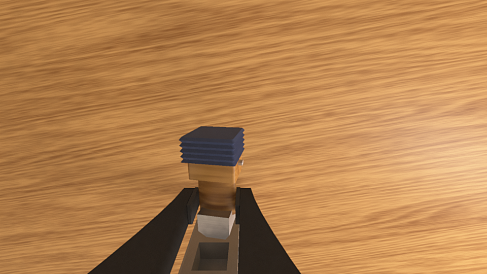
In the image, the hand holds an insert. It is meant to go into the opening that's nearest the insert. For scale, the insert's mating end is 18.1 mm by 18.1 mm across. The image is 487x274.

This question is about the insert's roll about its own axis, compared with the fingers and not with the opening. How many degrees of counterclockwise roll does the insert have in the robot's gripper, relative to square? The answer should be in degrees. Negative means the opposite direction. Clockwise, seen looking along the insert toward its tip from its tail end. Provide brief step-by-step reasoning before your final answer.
Across its tip, its midline runs from (209, 229) to (228, 232)
Square in the fingers, that would run from (209, 230) to (228, 230)
So it's rolled about 10° clockwise
Answer: -10
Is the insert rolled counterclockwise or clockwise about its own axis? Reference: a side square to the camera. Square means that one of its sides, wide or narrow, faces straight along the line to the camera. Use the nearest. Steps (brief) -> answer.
Across its tip, its midline runs from (209, 229) to (228, 232)
Square to the camera, that would run from (209, 232) to (228, 229)
So it's rolled about 19° clockwise
Answer: clockwise
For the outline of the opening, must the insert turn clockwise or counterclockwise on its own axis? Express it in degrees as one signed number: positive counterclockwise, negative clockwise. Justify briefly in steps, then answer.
Across its tip, its midline runs from (209, 229) to (228, 232)
Matched to the opening, that would run from (209, 230) to (228, 230)
So it's rolled about 10° clockwise
Answer: 10
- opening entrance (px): (211, 255)
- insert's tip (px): (218, 230)
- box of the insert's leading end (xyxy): [206, 223, 230, 239]
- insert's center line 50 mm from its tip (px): (215, 154)
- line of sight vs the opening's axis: 44°
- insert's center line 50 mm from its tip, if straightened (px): (215, 154)
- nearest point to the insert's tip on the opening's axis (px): (210, 231)
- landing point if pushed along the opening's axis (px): (219, 254)
